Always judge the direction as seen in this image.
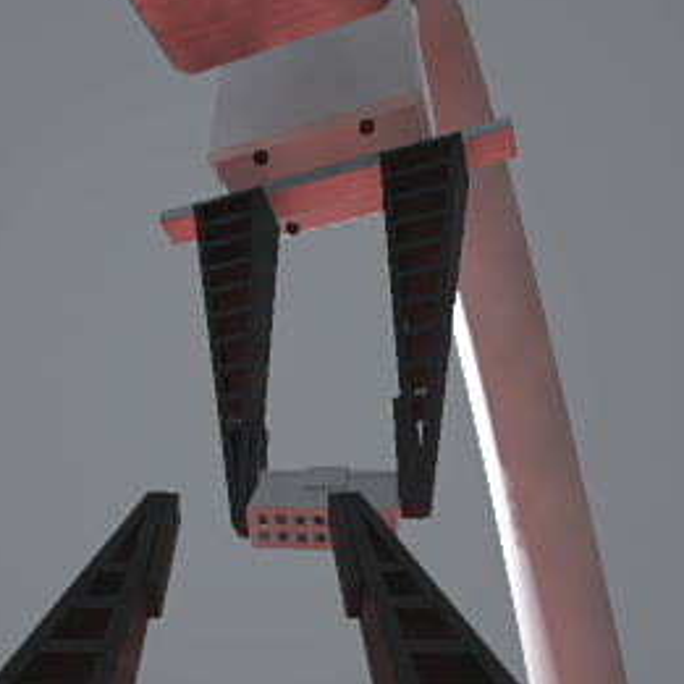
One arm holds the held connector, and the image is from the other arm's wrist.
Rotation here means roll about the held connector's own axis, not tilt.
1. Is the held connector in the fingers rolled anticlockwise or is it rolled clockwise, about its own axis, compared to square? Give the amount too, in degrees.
clockwise, 9 deg
